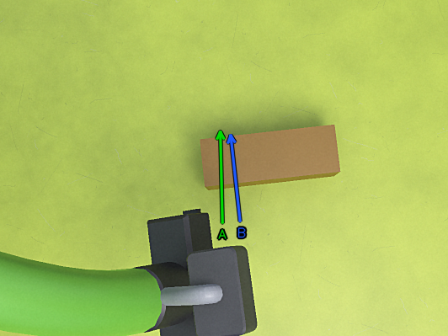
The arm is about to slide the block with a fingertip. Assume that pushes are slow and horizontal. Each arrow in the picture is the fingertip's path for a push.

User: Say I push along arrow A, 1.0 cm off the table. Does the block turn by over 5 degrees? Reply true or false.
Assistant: true
